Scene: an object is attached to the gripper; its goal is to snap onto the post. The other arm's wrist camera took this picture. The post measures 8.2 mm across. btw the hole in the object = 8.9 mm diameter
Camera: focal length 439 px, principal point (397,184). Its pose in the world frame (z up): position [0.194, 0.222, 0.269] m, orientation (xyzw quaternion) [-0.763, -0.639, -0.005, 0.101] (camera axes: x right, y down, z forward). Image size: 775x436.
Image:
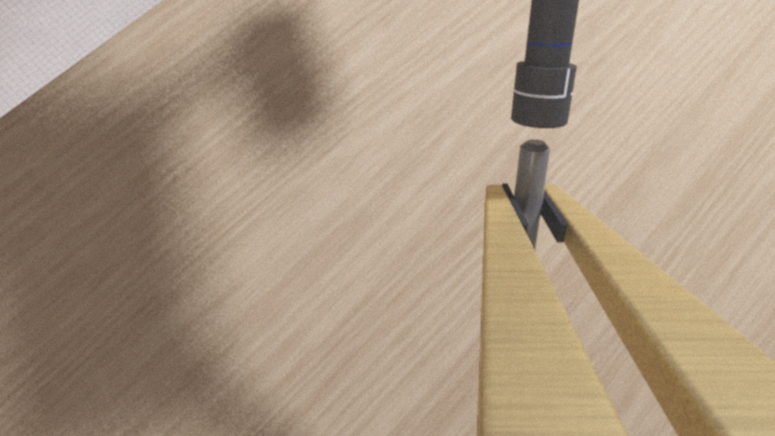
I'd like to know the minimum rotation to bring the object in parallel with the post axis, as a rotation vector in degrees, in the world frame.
[0, 0, 0]

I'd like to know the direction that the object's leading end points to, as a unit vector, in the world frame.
[0.84, -0.08, -0.53]

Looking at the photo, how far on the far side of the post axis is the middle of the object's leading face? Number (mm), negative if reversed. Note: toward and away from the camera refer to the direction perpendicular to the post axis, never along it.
0

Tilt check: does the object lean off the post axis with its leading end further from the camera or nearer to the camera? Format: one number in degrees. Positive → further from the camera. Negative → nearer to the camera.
0

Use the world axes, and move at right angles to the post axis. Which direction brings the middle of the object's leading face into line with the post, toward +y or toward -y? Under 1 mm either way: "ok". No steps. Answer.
ok

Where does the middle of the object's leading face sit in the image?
(538,121)

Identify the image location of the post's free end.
(535,141)

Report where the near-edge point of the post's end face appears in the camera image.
(535,144)

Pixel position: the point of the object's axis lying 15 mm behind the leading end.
(546,64)

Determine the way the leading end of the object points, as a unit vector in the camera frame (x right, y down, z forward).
[0.00, 0.91, 0.41]

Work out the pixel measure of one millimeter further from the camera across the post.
1.1

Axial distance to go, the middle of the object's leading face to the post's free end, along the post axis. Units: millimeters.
6 mm

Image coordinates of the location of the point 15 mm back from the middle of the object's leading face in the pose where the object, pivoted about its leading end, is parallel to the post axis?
(546,64)

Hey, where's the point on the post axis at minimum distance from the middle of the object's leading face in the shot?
(538,121)

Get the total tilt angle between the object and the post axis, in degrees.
0

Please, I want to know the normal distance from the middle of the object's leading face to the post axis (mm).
0
